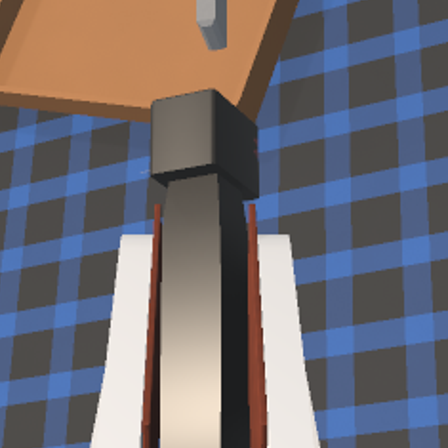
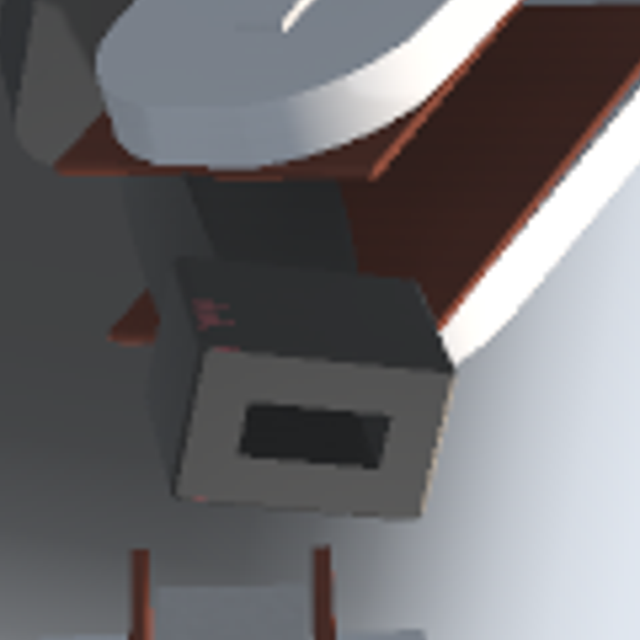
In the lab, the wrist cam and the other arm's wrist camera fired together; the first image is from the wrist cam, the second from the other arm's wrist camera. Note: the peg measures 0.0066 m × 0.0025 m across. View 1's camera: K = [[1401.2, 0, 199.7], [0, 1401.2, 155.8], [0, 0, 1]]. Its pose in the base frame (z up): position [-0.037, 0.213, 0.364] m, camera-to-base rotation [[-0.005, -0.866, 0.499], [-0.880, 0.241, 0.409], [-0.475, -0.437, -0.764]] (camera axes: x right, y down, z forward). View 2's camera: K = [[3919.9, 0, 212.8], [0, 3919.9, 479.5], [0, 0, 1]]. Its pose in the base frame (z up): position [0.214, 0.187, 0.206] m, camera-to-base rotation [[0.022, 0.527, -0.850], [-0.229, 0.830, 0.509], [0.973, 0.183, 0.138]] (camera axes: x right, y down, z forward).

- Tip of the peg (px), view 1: (211, 38)
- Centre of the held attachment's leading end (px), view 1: (205, 113)
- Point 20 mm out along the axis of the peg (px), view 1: (211, 172)
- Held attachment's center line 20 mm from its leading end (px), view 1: (205, 271)
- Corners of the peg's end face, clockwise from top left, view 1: (202, 27), (211, 25), (221, 49), (212, 50)
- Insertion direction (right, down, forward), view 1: [0.00, -0.86, 0.51]
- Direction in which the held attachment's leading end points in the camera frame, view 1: [0.00, -0.93, 0.38]
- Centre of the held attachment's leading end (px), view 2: (314, 435)
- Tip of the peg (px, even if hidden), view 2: (231, 601)
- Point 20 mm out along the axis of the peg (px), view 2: (228, 379)
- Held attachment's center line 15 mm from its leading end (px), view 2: (264, 297)
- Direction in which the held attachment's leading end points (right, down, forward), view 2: [0.15, 0.49, -0.86]
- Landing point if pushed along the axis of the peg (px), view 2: (322, 595)
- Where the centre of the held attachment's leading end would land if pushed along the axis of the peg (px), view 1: (205, 19)
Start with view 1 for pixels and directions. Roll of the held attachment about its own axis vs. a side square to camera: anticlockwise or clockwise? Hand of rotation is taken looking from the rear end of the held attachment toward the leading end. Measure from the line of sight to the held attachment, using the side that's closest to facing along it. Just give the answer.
Anticlockwise
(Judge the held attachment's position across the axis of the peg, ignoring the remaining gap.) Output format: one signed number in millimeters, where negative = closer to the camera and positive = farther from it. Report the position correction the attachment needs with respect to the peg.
4.0
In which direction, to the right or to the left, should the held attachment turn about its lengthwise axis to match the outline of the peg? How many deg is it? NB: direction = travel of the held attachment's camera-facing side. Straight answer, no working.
12 degrees right
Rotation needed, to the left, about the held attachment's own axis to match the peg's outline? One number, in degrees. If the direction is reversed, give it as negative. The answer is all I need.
-12
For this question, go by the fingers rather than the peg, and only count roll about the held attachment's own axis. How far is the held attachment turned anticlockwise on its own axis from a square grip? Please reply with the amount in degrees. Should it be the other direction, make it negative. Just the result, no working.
26
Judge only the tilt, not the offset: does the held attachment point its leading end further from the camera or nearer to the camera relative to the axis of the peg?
Nearer
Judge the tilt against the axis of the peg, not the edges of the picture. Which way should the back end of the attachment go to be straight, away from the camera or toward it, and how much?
Toward the camera, 8 degrees.
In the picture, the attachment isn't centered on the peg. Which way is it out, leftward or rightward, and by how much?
Leftward, 0.8 mm
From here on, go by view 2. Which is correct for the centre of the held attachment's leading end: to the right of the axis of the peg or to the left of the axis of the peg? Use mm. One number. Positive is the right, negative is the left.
4.1
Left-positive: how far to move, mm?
4.1 mm
